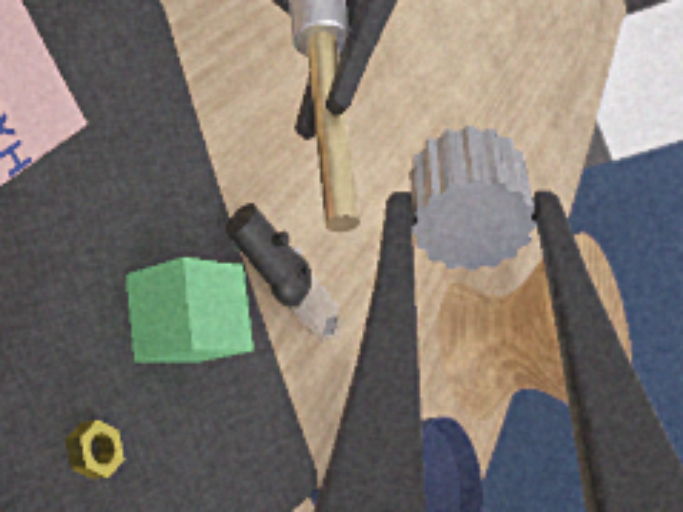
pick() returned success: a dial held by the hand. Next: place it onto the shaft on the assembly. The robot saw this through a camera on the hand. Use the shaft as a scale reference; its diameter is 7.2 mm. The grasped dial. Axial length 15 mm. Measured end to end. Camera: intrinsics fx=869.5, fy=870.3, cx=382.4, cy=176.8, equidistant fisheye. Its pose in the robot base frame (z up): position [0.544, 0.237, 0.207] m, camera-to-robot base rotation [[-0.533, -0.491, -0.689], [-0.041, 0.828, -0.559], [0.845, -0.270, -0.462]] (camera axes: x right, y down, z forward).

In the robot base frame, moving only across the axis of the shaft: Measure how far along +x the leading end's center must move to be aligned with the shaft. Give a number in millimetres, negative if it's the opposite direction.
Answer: -7.1

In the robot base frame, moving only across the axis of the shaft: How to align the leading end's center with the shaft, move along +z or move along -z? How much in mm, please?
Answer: -z, 31.7 mm

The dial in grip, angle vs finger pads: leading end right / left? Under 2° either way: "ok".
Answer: ok

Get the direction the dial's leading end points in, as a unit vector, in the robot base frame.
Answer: [-0.20, -0.96, -0.18]

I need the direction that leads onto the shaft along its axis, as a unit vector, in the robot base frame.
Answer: [0.12, -0.99, -0.12]

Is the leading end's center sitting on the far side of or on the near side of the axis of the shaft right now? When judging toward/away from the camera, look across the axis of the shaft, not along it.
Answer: Near side

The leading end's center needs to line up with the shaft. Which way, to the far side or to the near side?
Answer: Far side

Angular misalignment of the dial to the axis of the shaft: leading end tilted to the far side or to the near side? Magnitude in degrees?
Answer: Far side, 18°

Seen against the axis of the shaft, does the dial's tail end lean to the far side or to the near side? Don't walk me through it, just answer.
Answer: Near side

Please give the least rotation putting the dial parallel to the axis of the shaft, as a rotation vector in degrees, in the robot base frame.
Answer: [-4, -3, 18]
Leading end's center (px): (467, 172)
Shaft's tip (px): (342, 223)
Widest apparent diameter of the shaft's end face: 35 px
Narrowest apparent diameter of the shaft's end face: 17 px
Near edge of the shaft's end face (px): (340, 215)
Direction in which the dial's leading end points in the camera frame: [-0.01, -0.65, 0.76]
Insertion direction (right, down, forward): [-0.13, -0.84, 0.52]
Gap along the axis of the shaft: 4.8 mm
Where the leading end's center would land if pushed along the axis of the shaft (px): (463, 150)
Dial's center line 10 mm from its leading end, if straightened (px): (477, 219)
